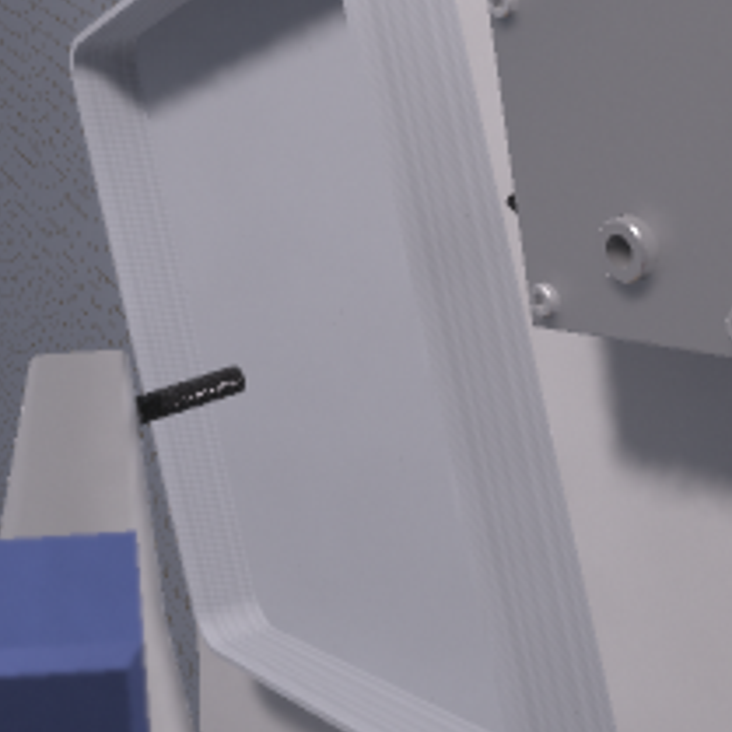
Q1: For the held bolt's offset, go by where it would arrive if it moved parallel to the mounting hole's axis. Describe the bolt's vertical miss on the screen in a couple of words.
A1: Too far down

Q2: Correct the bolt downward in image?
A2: No

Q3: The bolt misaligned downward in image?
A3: Yes

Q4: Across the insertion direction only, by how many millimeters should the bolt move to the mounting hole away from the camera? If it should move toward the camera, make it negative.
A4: -2.1 mm

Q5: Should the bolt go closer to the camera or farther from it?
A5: Closer

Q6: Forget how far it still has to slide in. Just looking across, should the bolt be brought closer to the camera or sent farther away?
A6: closer
